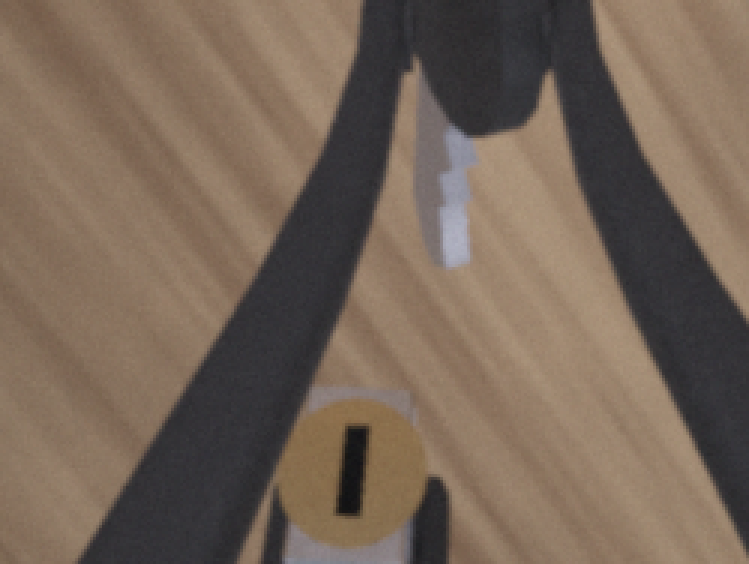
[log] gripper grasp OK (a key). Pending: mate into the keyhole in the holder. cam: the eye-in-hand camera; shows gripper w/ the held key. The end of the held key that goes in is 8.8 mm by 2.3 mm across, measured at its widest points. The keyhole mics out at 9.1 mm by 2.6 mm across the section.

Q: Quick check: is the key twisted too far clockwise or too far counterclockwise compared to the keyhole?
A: counterclockwise
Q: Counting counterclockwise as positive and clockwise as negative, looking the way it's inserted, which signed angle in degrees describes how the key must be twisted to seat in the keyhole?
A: -23°
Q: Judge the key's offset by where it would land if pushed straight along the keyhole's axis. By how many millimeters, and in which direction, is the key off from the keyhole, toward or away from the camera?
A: 4 mm away from the camera
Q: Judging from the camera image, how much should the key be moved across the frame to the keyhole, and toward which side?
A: 9 mm toward the left
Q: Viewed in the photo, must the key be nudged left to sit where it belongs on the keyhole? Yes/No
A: Yes
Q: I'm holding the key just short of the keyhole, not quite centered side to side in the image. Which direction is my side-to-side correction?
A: Leftward.
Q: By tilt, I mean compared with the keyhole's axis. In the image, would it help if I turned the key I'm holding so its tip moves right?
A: Yes
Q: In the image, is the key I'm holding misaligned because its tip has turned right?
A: No
